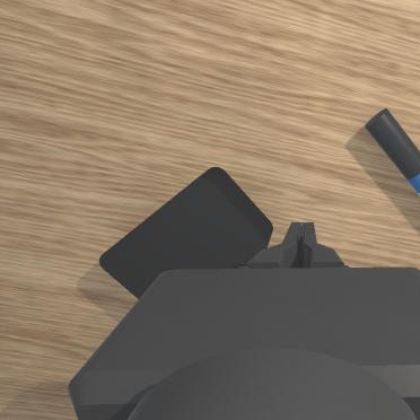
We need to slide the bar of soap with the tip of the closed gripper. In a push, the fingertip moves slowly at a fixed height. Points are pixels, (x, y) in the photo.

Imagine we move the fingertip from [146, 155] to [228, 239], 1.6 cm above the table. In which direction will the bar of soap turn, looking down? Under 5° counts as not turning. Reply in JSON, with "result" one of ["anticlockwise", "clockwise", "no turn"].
{"result": "clockwise"}
